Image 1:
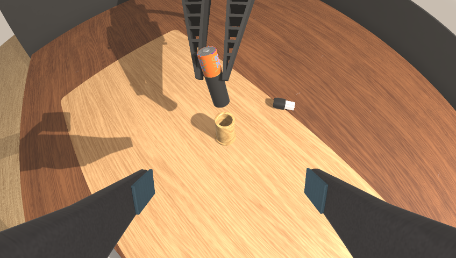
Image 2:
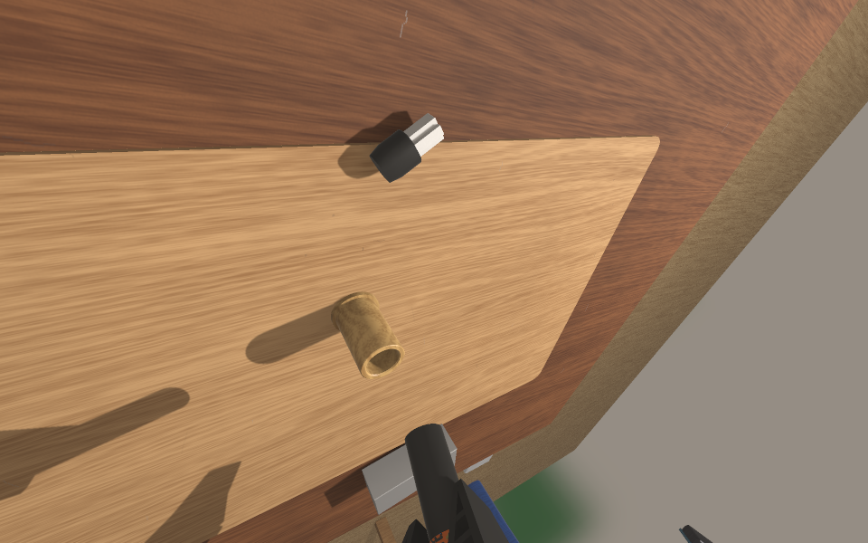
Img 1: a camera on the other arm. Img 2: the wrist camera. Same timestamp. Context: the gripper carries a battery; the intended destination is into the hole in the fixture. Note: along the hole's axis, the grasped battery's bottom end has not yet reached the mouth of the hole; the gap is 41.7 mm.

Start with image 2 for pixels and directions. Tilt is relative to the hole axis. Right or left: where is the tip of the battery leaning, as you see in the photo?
right

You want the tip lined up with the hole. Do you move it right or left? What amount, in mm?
0.5 mm left

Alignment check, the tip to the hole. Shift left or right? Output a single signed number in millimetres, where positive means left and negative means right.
+0.5

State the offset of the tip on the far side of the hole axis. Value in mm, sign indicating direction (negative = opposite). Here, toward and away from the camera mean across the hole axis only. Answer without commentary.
+5.3

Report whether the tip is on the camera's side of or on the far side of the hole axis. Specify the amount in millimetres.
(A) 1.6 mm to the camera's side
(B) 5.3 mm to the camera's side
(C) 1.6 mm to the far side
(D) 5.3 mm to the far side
D

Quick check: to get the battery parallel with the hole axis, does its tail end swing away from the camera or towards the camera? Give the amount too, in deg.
2 degrees away
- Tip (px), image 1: [221, 102]
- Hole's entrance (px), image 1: [224, 119]
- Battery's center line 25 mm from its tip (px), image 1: [216, 84]
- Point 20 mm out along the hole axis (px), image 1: [224, 110]
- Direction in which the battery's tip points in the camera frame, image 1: [0.19, 0.63, 0.75]
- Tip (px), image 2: [423, 433]
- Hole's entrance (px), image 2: [383, 362]
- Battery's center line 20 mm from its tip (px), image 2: [436, 477]
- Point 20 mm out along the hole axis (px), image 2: [399, 392]
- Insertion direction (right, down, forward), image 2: [-0.51, -0.58, 0.64]
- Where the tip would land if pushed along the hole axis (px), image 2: [386, 366]
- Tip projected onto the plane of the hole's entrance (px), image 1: [222, 123]
